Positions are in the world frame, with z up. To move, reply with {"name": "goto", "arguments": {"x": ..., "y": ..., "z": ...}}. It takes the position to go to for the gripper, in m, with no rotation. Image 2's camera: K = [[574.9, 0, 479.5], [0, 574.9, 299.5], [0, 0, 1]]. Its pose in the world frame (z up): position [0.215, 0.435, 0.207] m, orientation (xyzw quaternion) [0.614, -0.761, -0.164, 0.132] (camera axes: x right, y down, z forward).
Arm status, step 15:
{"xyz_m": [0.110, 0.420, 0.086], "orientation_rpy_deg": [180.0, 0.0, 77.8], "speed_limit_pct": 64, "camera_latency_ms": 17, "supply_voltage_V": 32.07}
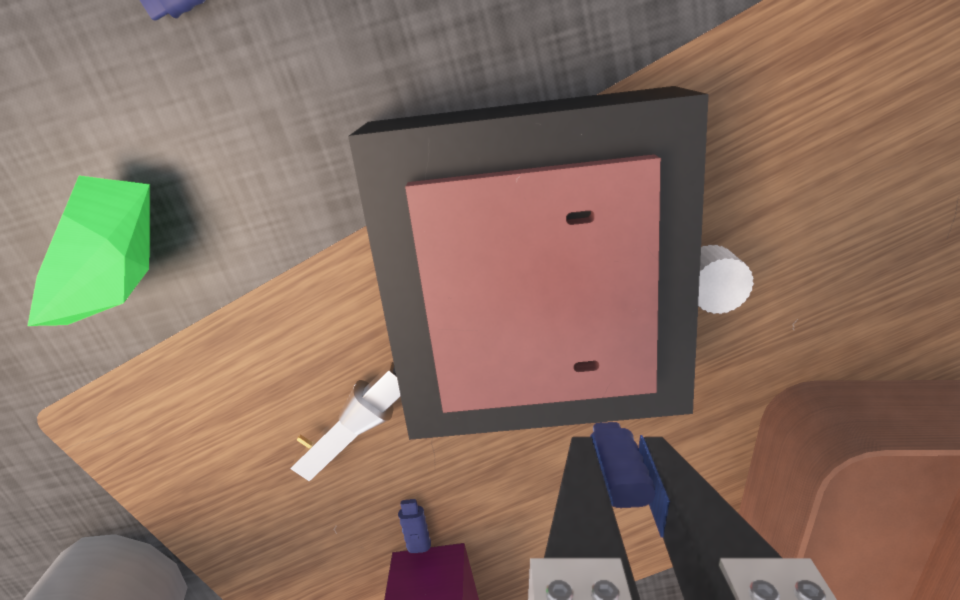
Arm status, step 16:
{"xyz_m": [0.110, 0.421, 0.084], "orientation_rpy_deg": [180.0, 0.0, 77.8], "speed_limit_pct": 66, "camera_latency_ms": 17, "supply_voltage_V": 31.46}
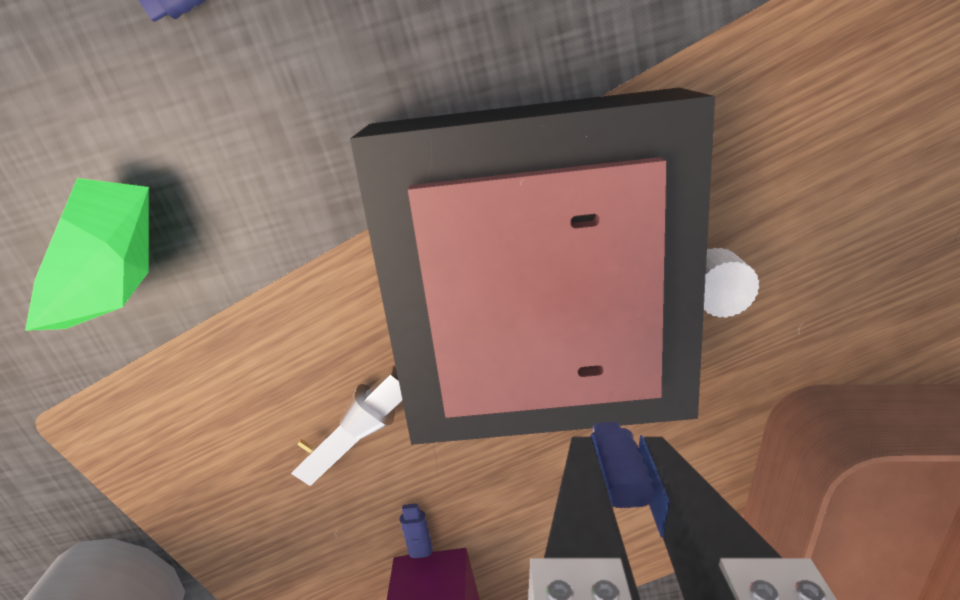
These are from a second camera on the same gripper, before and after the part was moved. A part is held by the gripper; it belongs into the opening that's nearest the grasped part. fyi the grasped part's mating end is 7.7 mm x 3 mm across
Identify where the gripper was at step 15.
[0.110, 0.420, 0.086]
